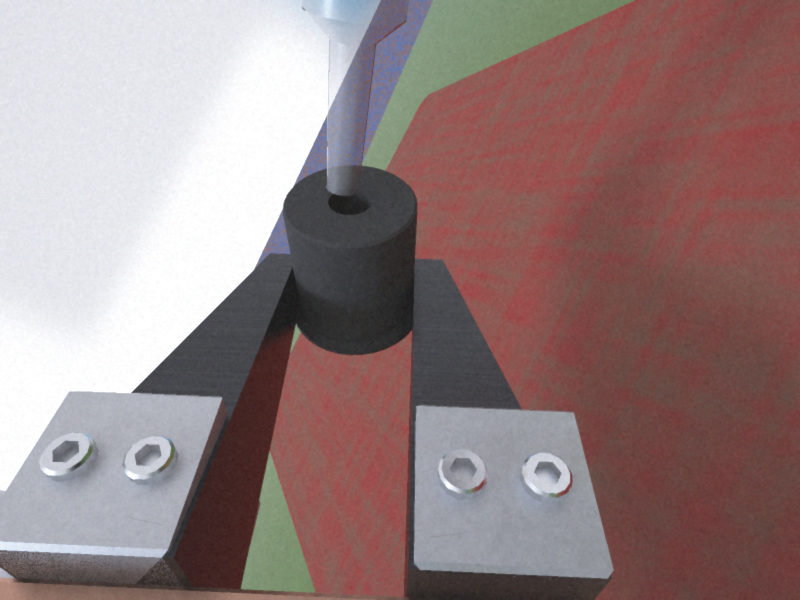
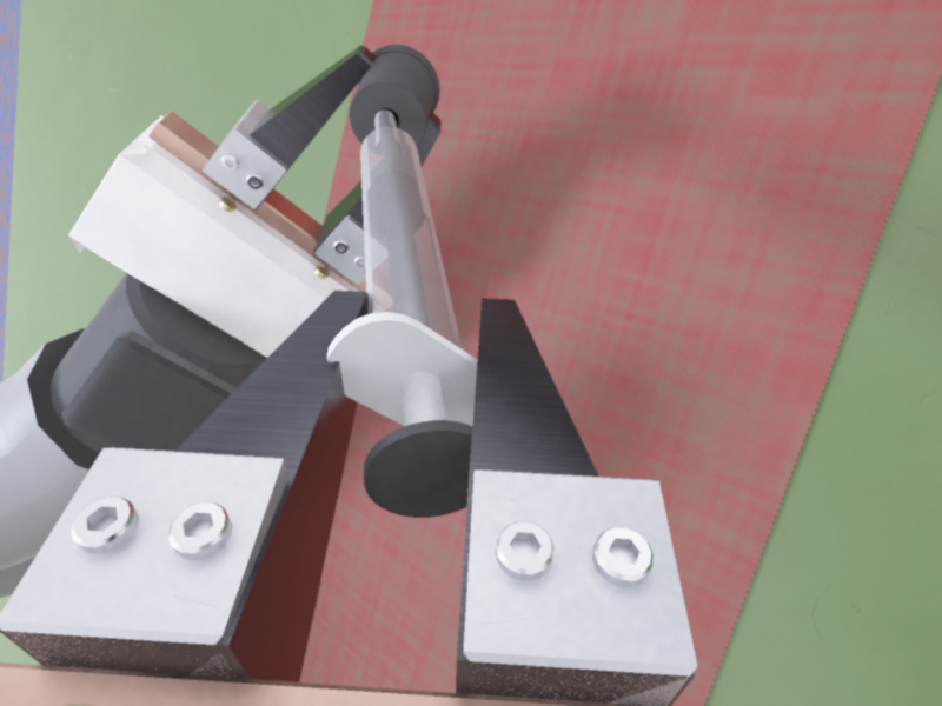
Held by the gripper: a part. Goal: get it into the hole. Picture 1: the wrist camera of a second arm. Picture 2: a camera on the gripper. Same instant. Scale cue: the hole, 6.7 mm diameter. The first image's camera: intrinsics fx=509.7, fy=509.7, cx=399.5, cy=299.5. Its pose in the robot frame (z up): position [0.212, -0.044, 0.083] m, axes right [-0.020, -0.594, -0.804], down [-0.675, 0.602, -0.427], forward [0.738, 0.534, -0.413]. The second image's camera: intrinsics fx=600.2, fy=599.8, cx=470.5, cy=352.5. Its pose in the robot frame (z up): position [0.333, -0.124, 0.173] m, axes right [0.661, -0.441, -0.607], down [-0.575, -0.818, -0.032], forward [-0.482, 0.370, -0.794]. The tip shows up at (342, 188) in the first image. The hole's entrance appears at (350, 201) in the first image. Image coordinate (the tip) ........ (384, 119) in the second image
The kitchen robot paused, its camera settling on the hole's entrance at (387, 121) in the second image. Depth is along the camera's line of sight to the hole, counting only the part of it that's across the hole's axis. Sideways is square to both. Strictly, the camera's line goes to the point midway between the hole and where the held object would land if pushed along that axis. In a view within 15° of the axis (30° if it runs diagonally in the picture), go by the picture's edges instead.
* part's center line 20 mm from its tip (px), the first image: (352, 40)
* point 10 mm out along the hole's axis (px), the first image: (346, 141)
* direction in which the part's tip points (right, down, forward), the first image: [-0.13, 0.79, 0.59]
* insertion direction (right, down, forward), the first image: [-0.02, 0.68, 0.74]
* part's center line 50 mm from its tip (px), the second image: (396, 209)
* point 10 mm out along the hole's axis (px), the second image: (381, 137)
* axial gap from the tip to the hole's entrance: 0.0018 m
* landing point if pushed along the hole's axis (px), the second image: (385, 116)
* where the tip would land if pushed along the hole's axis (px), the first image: (343, 198)
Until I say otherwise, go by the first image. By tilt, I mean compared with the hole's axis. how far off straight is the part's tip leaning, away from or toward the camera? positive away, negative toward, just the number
-10°
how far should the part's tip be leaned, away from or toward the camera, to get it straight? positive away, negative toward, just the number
+10°
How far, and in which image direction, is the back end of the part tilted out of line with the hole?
8° to the right
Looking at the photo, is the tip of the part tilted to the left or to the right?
To the left.
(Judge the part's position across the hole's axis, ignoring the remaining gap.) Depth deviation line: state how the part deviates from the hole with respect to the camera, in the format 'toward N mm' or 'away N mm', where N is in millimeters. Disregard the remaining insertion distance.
away 0.8 mm
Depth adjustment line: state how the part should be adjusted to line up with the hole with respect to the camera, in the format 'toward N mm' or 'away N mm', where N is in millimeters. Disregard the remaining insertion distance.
toward 0.8 mm
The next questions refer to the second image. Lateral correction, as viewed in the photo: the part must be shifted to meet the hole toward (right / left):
Right
